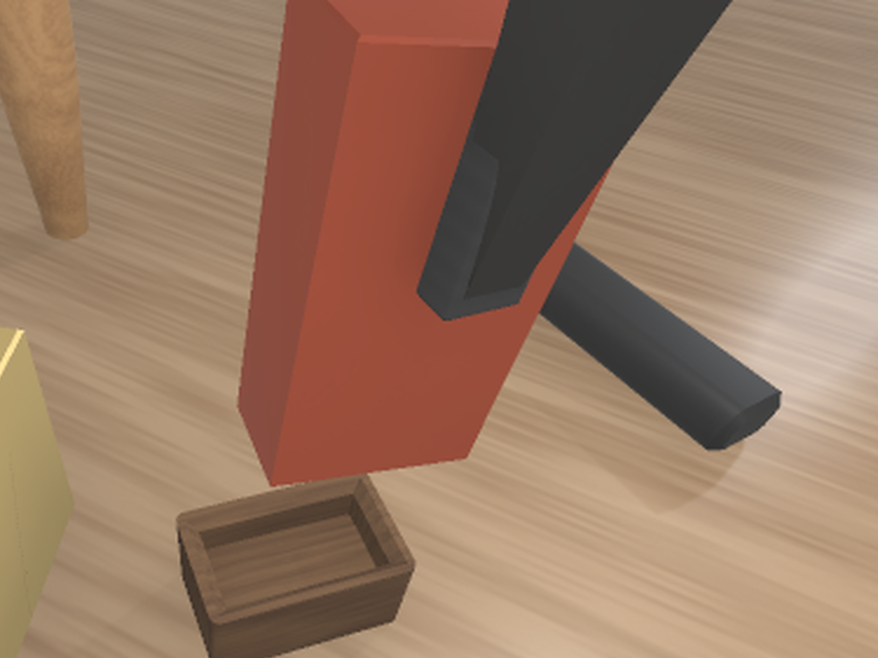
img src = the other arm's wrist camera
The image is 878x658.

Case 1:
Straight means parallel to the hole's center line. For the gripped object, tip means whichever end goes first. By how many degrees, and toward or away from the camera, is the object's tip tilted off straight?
3 degrees, toward the camera.
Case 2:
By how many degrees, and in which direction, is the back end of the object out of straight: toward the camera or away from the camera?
3°, away from the camera
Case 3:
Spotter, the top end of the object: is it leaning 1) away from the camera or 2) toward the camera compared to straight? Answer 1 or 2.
1
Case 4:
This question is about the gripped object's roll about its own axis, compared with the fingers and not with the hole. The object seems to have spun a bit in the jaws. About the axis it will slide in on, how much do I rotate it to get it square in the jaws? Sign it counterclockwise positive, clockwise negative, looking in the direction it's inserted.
11°
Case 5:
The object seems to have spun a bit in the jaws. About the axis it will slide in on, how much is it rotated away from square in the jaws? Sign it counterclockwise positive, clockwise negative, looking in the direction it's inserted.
-11°
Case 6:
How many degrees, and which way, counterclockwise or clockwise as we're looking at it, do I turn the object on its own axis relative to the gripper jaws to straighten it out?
11 degrees counterclockwise
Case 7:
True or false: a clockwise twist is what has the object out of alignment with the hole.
True
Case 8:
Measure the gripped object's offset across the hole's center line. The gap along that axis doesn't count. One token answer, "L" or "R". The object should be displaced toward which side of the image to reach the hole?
L
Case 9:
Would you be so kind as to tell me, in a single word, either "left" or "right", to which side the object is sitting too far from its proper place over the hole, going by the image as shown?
right
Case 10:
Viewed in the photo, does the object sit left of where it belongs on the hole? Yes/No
No
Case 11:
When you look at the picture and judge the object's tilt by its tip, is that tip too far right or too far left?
The tip is too far left.
